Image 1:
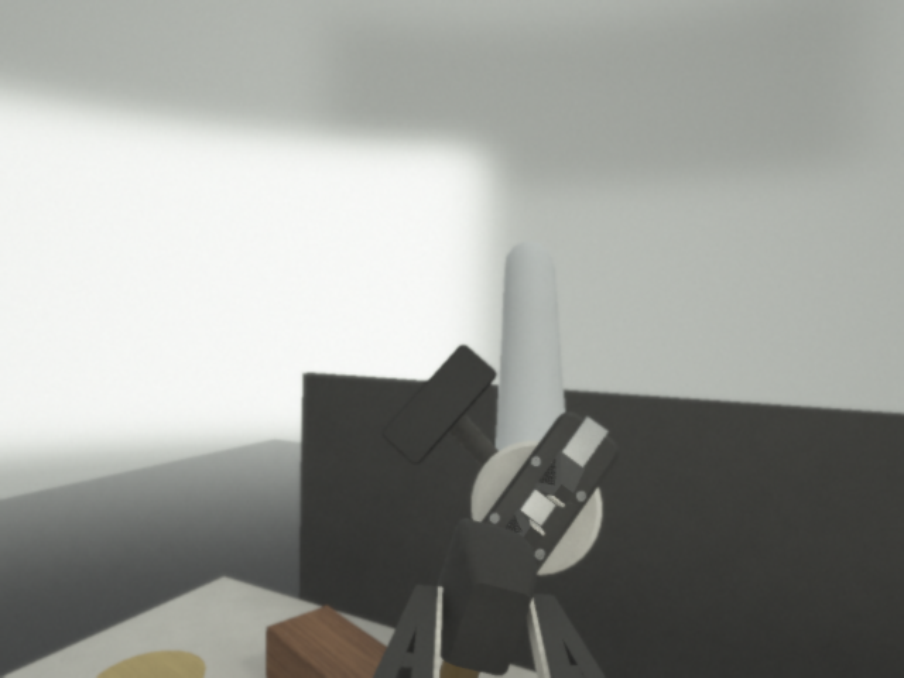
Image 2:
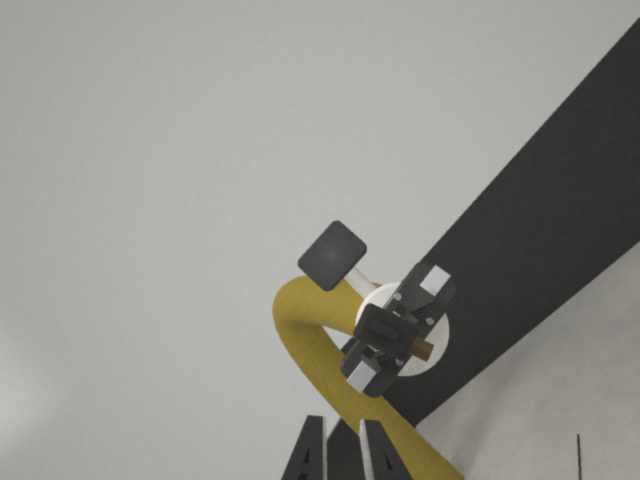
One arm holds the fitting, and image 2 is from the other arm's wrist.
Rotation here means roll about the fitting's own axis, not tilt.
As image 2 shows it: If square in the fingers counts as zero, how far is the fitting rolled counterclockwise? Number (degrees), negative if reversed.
13
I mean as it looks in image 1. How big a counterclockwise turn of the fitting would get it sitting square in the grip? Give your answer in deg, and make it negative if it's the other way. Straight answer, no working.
13
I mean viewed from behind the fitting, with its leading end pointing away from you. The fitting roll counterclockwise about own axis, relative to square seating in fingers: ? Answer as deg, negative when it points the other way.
-13
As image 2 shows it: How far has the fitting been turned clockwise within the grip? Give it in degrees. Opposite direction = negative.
-13
